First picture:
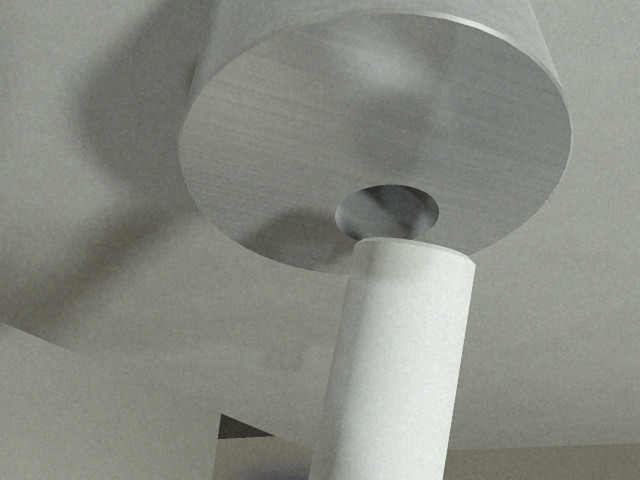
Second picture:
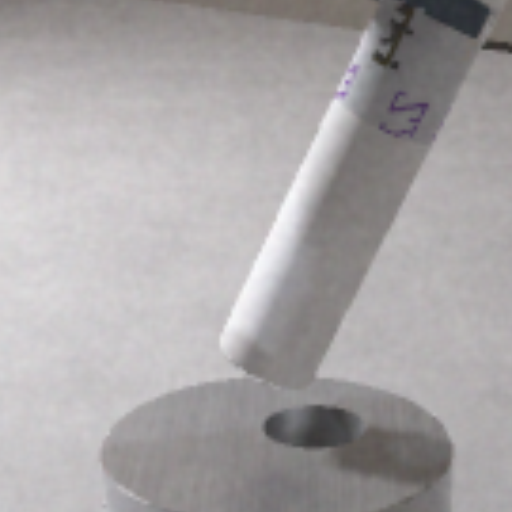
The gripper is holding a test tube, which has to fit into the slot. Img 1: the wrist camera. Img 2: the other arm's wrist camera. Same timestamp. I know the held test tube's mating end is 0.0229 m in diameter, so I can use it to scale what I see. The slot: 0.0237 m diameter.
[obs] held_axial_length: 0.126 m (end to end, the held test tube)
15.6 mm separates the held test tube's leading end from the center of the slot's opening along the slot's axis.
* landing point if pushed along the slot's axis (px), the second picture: [265, 426]
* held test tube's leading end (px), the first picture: [414, 251]
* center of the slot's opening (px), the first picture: [386, 217]
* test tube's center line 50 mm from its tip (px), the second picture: [359, 169]
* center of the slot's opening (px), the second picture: [314, 426]
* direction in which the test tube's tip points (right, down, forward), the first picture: [0.20, -0.97, 0.16]
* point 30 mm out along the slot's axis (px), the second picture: [313, 301]

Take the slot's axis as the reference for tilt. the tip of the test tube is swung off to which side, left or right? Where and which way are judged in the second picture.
left

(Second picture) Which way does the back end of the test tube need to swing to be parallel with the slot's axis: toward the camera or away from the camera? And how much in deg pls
away, 4 deg

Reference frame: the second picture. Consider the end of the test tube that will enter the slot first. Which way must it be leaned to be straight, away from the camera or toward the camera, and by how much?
Toward the camera, 4°
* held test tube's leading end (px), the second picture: [264, 363]
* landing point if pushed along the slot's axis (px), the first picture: [408, 188]
